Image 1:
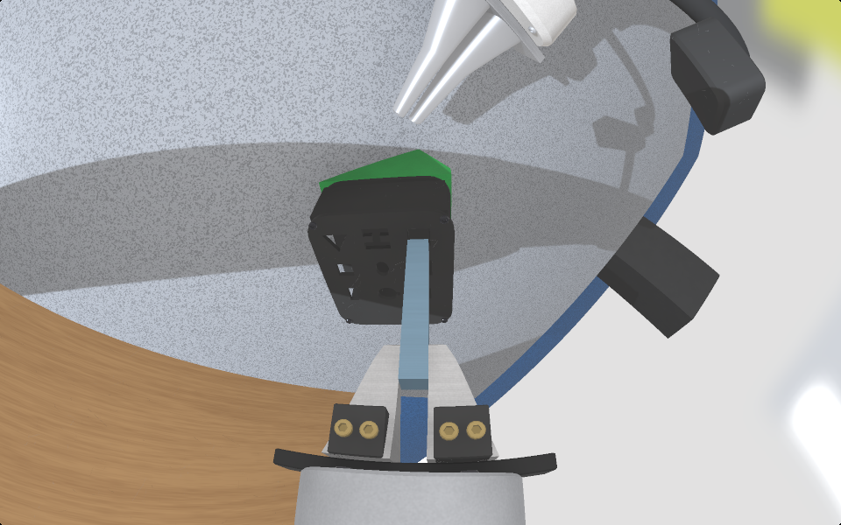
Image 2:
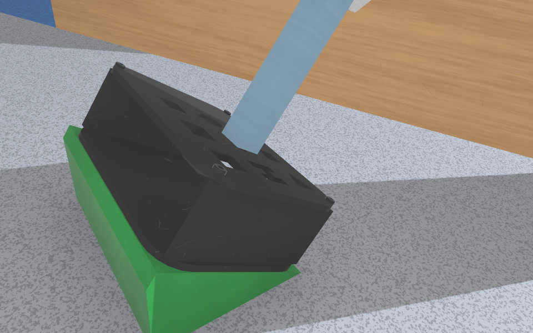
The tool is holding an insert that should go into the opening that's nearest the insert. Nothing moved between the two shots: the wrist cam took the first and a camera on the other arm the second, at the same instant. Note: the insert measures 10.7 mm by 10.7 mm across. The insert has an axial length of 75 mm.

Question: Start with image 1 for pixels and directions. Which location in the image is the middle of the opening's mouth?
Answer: (418, 237)
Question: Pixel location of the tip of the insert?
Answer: (418, 247)
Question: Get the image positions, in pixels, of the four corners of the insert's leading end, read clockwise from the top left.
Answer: (407, 239), (428, 238), (429, 254), (409, 254)
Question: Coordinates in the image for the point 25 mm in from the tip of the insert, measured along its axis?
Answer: (417, 283)
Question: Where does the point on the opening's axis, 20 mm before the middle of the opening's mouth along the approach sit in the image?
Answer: (418, 263)
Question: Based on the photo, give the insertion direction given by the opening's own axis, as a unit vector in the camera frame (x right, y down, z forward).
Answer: [0.02, -0.71, 0.71]
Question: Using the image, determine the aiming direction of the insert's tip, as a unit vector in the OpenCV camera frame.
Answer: [0.02, -0.71, 0.71]
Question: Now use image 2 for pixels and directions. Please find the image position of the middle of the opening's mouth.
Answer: (228, 160)
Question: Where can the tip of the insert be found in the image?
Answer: (239, 143)
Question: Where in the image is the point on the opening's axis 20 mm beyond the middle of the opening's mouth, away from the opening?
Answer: (257, 114)
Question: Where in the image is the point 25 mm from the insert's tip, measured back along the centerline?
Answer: (276, 83)
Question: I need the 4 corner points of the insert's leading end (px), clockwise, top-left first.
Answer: (221, 132), (241, 140), (257, 154), (237, 147)
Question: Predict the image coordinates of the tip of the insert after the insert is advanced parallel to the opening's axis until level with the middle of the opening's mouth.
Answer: (228, 160)
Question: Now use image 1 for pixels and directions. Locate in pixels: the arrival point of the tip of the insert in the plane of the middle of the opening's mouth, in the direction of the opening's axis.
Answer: (418, 237)
